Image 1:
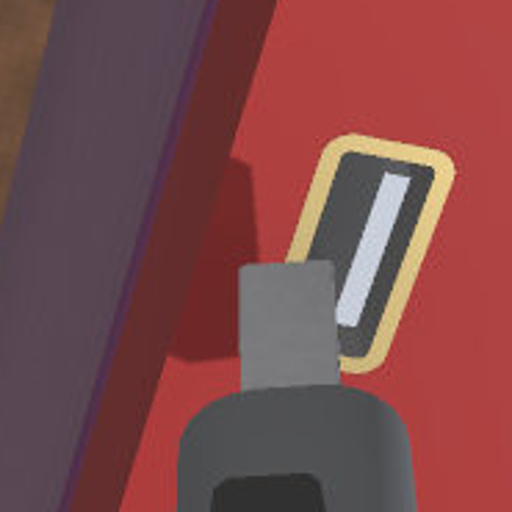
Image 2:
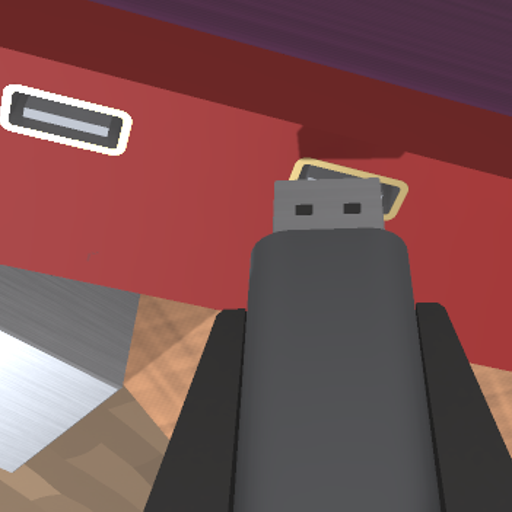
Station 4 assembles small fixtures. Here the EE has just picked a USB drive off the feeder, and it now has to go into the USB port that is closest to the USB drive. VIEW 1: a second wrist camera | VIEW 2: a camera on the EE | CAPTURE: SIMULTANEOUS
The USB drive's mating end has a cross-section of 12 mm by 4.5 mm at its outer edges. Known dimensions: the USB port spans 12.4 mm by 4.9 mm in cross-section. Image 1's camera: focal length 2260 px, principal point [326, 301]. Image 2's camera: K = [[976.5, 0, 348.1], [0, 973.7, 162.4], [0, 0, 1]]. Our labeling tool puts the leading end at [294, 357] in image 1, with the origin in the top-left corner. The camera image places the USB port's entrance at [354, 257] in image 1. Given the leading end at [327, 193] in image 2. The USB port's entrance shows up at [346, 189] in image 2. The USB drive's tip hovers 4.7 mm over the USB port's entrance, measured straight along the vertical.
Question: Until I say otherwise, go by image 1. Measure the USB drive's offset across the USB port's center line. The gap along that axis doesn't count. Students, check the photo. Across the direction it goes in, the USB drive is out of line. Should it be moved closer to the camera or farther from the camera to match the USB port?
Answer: Closer
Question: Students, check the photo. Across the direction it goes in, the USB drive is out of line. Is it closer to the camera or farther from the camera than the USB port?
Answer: Farther
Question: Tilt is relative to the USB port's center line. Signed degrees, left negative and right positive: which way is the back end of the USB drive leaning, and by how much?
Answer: -3°
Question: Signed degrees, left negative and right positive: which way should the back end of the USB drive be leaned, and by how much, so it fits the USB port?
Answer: +3°
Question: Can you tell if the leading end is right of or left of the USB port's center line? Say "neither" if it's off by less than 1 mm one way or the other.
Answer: Left
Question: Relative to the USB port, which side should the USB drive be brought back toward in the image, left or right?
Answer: Right
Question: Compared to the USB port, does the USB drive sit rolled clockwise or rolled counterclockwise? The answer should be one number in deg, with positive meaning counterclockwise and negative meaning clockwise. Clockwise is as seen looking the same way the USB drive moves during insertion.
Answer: 20
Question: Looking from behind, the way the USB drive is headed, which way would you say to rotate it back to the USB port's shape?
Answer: Clockwise.
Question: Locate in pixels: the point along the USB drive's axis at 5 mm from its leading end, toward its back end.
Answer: [296, 421]
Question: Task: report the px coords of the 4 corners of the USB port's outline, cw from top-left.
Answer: [343, 148], [438, 167], [365, 359], [275, 344]
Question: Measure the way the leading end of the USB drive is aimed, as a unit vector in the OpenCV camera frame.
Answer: [-0.04, -0.59, 0.80]
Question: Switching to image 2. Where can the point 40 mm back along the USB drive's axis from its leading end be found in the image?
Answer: [336, 492]
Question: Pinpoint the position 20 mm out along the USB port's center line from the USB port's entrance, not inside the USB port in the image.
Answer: [350, 314]
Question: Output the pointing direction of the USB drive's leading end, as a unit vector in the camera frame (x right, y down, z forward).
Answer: [-0.04, -0.59, 0.80]
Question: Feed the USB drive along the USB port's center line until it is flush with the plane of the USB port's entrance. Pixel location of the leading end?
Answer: [327, 167]
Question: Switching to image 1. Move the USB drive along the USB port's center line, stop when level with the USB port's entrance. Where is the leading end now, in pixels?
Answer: [286, 301]
